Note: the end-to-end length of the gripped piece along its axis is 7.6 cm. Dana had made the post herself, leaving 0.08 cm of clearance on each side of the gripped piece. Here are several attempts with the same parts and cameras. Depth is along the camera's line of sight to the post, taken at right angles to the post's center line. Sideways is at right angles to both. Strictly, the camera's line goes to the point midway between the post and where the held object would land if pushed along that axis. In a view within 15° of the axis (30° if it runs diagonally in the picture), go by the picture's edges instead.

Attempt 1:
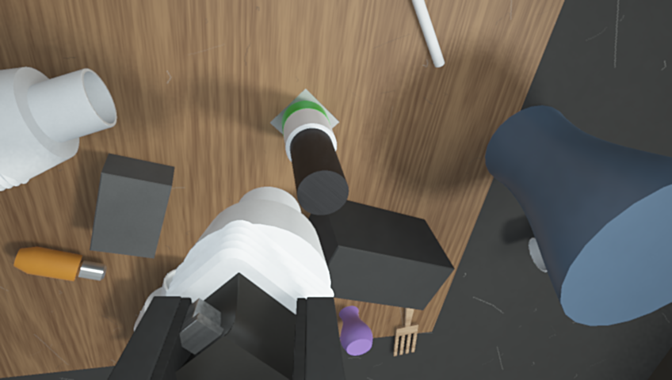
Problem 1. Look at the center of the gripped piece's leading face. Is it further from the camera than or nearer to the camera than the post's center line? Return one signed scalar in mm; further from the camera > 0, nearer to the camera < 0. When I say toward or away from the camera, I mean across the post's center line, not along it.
4

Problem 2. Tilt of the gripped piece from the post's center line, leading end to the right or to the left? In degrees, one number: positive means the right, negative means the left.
7

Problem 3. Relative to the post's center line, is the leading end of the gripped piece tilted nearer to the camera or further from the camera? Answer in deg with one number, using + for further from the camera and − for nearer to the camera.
4

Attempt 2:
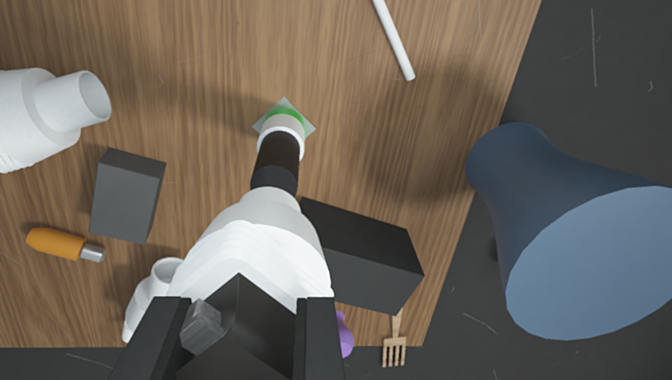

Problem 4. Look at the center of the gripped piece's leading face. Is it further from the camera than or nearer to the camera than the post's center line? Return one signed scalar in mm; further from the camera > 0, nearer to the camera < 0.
0

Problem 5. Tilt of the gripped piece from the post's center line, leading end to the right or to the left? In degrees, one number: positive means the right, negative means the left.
0

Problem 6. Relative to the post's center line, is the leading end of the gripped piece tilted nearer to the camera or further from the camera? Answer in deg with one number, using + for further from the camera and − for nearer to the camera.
0

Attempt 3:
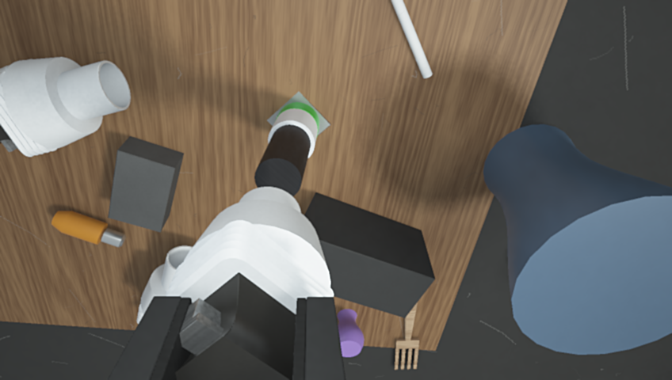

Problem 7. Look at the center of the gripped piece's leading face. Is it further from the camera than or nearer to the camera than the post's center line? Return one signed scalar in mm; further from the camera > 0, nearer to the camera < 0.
2

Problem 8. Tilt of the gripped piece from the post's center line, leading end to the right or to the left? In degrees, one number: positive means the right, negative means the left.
-5

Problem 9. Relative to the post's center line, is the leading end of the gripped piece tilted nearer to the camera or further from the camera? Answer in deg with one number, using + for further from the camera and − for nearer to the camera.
2

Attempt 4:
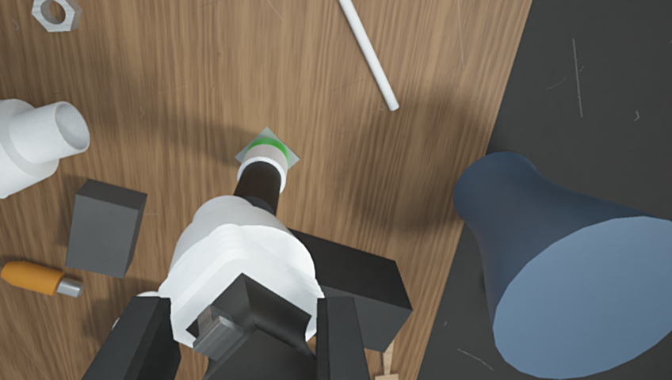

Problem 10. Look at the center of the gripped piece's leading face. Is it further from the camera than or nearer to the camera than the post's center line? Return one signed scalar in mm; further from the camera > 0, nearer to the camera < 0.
-3

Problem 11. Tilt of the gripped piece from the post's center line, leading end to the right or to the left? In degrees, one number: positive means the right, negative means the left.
-17

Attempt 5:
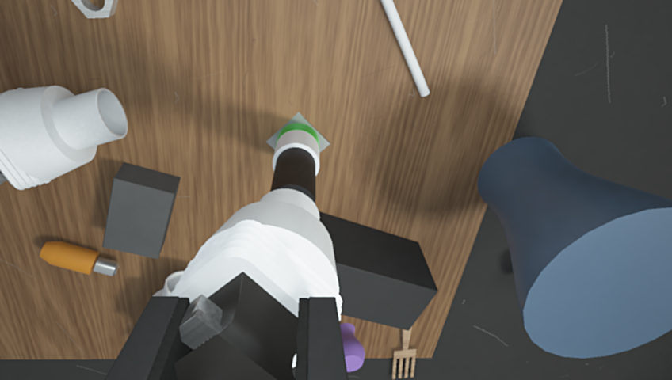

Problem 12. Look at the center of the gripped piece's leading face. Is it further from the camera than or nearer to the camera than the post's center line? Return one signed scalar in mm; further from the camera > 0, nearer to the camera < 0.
-6

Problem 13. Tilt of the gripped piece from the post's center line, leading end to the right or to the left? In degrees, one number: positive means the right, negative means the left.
6

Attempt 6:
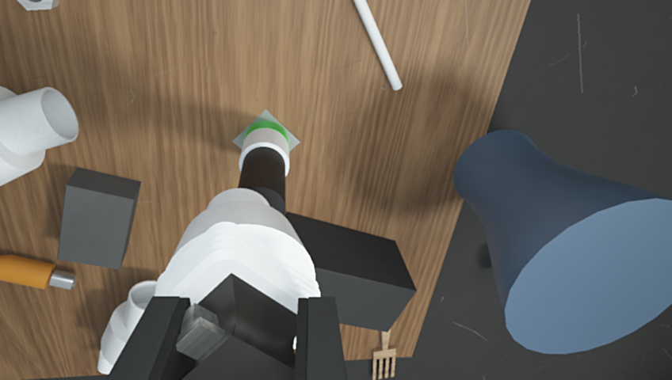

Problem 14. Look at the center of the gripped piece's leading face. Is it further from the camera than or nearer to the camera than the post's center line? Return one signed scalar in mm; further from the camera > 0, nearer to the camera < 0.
-1

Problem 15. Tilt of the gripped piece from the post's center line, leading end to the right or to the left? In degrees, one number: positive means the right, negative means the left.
-6

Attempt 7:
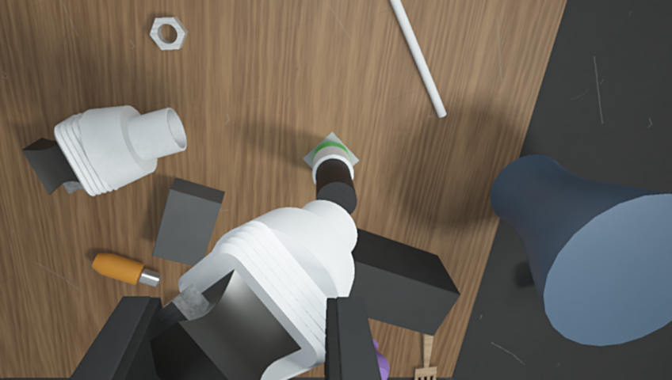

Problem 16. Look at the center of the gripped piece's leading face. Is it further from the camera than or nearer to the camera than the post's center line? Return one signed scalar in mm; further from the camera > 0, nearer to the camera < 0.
-10

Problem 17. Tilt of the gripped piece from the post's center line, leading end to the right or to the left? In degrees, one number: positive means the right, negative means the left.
26

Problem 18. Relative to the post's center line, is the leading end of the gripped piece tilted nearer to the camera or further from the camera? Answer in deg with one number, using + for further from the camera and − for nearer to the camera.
-2

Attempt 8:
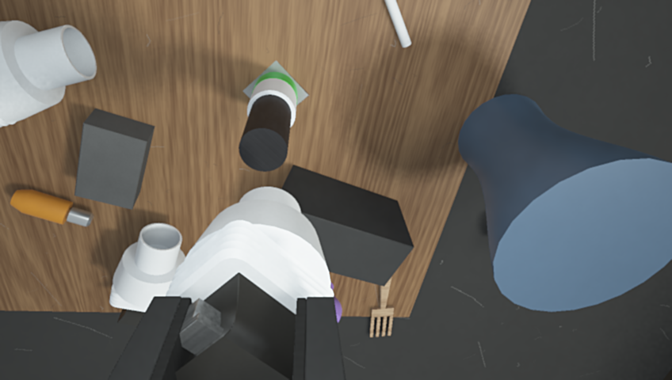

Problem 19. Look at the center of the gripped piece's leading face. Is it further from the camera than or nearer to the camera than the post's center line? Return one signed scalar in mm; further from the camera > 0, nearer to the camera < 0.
12

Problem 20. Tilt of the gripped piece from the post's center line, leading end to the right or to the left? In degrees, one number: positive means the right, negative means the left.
1

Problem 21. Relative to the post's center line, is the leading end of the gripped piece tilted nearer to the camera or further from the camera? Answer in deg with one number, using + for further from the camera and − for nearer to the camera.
3
